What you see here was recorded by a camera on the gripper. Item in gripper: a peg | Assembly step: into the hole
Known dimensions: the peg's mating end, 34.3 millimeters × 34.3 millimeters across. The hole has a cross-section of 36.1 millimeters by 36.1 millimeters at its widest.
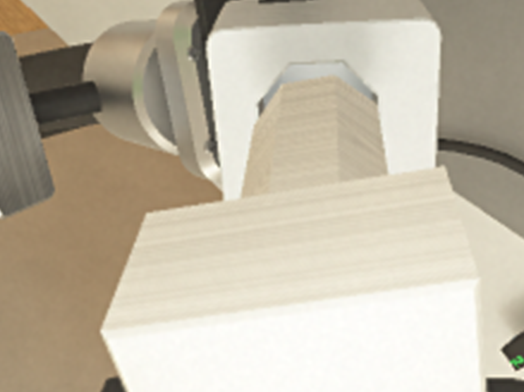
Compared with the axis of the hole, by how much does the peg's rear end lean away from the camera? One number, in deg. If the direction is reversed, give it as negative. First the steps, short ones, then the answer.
If it were straight, the peg would be seen about 19° from end-on
It's seen about 23° from end-on
Its rear end leans 23 - 19 = 4° farther from the camera, so its tip points closer to the camera
Answer: 4

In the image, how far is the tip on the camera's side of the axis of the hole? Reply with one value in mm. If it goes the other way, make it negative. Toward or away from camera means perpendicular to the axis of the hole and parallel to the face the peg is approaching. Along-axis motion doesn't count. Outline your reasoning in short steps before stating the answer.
Tip at [319, 137], hole at [318, 125]
Gap along the axis ≈ 18.3 mm
Pushed straight in, it lands at [318, 116]
Its miss has a component of 8.8 px closer to the camera
Scale that way ≈ 3.24 px/mm
Offset = 8.8 / 3.24 = 2.7 mm
Answer: 2.7

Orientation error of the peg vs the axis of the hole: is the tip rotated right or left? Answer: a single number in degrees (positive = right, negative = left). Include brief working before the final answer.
Tip at [319, 137]
50 mm back along its center line: [318, 226]
If it were straight, that would be at [323, 212]
The difference has a component of 4.9 px left
At about 4.45 px/mm, that's 4.9 / 4.45 = 1.1 mm
Its rear end leans asin(1.1 / 50) = 1° that way, so its tip points right
Answer: 1

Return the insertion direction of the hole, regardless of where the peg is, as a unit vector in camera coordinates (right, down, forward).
[0.00, -0.53, 0.85]
